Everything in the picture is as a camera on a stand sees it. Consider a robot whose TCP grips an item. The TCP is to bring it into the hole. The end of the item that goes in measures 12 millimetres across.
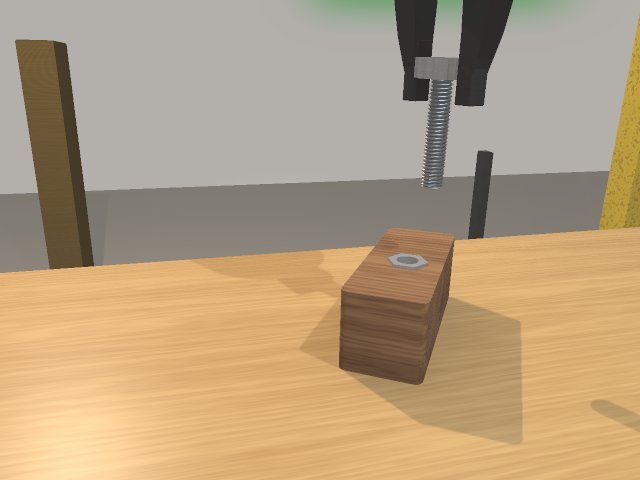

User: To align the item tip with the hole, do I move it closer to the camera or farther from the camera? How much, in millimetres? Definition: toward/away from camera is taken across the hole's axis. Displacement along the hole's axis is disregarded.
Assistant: closer, 10.6 mm
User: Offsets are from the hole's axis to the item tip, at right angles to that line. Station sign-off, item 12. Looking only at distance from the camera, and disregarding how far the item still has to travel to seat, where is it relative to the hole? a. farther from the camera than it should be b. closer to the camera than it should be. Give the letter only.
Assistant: a
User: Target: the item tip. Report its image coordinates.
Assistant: (431, 186)
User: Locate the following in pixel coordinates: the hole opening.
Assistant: (407, 260)
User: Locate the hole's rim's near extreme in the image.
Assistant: (407, 263)
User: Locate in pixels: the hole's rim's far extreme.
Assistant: (408, 256)
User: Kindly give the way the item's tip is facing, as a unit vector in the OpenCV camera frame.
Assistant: [-0.02, 0.93, 0.36]
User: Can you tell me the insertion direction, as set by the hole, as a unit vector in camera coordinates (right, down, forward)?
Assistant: [-0.02, 0.95, 0.31]
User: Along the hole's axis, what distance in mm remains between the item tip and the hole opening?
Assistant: 39.6 mm
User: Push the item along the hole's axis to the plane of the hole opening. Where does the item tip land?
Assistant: (425, 255)
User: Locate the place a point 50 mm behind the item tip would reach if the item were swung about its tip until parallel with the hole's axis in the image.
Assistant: (439, 91)
